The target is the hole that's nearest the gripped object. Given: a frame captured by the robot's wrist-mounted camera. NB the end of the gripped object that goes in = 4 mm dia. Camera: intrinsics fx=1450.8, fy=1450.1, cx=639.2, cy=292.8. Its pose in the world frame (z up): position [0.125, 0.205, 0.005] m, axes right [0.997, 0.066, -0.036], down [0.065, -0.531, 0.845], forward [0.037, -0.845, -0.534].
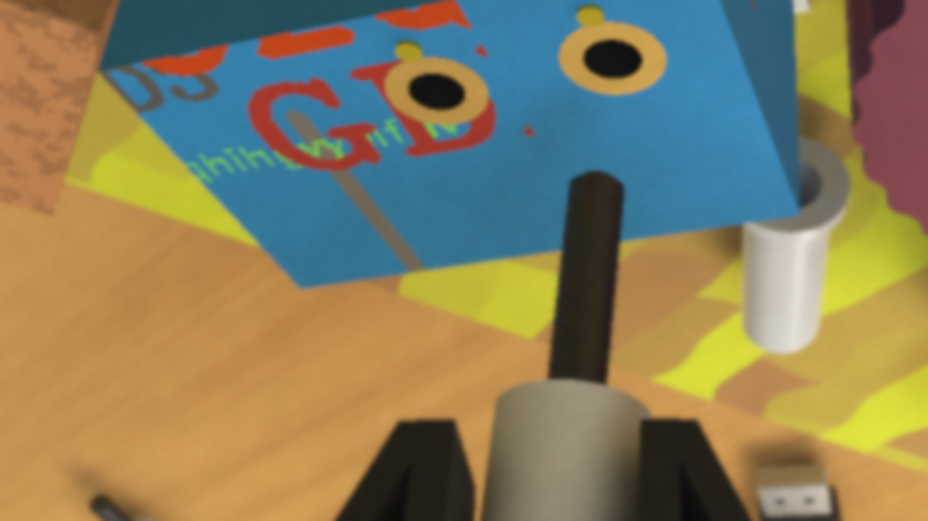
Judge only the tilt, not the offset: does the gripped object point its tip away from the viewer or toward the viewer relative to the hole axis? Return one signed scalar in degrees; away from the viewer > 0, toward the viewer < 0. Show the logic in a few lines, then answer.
Tip at [597, 181]
20 mm back along its center line: [570, 442]
If it were straight, that would be at [581, 435]
The difference has a component of 8.3 px away from the viewer
At about 7.03 px/mm, that's 8.3 / 7.03 = 1.2 mm
Its back end leans asin(1.2 / 20) = 3° that way, so its tip points toward the viewer
Final answer: -3
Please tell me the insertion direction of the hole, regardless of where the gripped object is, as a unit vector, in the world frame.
[0.00, 0.00, -1.00]
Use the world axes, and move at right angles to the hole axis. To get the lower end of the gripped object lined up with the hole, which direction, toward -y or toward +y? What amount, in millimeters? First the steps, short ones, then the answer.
Move to the right ≈ 0.5 mm, along [1.00, 0.01, 0.00]
Move away from the viewer ≈ 0.1 mm, along [0.01, -1.00, 0.00]
y: 0.5 × 0.01 + 0.1 × -1.0 = -0.1 mm
Final answer: 0.1 mm -y
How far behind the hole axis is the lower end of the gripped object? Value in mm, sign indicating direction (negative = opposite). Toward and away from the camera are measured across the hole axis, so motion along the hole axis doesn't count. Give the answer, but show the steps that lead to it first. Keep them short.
Tip at [597, 181], hole at [612, 59]
Gap along the axis ≈ 11.5 mm
Pushed straight in, it lands at [605, 57]
Its miss has a component of 1.3 px toward the viewer
Scale that way ≈ 8.95 px/mm
Offset = 1.3 / 8.95 = 0.1 mm
Final answer: -0.1
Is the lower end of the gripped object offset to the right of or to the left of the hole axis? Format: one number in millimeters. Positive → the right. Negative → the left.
-0.5
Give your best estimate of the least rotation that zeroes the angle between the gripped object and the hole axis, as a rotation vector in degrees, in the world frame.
[-3, 2, 0]
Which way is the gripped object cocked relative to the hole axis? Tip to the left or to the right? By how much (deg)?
2° right
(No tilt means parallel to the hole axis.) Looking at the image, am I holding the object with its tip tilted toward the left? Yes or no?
No
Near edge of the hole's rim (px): [614, 38]
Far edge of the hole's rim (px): [611, 78]
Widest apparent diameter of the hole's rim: 60 px
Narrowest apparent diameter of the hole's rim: 40 px
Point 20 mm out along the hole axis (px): [599, 283]
